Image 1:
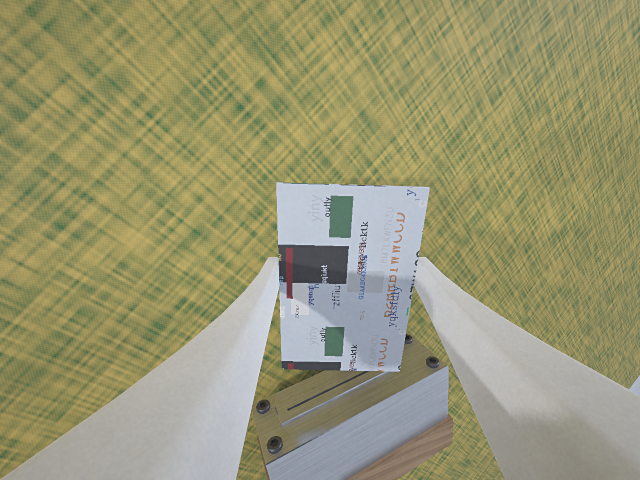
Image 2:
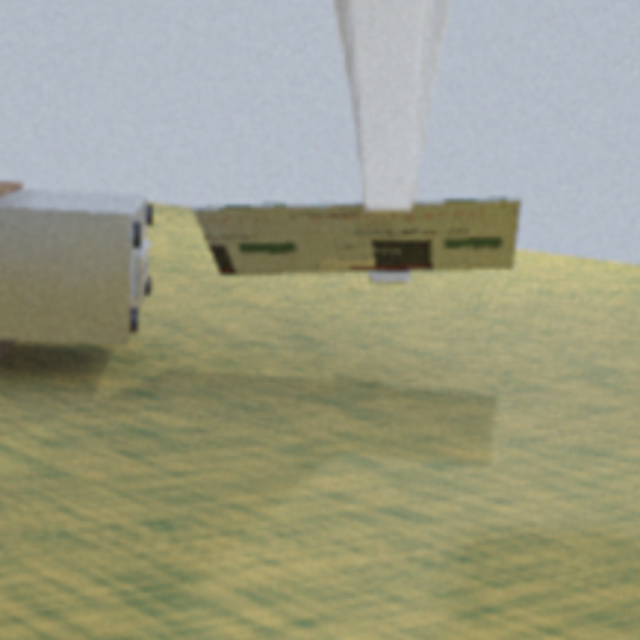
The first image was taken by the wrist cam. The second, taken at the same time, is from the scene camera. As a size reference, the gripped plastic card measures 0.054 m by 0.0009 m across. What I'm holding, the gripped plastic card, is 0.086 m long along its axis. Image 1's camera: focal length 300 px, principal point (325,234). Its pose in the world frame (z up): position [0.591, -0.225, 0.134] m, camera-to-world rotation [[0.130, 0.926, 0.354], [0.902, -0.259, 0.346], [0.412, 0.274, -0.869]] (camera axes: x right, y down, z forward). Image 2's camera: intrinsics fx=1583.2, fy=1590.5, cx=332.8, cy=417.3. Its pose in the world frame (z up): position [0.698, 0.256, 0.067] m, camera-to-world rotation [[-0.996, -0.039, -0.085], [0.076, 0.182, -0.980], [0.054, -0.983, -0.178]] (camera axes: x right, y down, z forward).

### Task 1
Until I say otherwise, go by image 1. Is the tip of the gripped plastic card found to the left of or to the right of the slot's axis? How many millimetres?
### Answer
right, 2.1 mm

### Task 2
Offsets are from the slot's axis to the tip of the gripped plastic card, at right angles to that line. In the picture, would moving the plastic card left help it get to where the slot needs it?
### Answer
Yes
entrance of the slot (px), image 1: (338,385)
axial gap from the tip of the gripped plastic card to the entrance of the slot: 16.8 mm
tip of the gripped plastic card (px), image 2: (206,242)
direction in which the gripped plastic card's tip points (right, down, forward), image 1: [-0.03, 0.93, 0.37]

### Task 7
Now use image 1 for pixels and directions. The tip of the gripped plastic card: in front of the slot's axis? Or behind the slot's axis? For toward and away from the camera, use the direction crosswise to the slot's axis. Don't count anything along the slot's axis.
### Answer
in front

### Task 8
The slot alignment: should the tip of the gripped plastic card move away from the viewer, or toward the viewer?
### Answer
away
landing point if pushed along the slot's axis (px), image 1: (344,396)
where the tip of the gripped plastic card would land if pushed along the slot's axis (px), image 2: (145,240)
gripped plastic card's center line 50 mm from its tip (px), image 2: (386,238)
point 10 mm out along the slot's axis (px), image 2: (181,269)
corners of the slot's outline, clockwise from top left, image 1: (289,407), (381,363), (382,364), (290,410)

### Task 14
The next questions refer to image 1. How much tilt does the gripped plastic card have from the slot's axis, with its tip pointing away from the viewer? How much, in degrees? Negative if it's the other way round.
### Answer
2

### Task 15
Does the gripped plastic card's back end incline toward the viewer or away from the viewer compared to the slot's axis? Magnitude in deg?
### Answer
toward, 2°
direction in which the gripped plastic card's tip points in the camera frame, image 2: [-1.00, 0.02, 0.07]

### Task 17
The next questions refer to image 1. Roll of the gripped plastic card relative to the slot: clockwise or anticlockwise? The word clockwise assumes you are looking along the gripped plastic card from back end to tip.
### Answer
clockwise

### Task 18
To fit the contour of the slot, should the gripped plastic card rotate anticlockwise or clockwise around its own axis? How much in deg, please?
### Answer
anticlockwise, 24°

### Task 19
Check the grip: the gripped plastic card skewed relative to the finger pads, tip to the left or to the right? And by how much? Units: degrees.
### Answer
left, 2°
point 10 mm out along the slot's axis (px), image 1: (336,369)
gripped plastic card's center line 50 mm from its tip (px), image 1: (347,274)
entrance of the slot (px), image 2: (144,267)
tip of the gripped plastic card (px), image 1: (340,370)

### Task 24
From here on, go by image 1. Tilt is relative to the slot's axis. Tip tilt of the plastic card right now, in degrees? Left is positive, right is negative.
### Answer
+9°

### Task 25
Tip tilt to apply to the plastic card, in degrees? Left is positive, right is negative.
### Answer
-9°

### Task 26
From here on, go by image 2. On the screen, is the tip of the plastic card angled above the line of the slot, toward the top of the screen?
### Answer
No
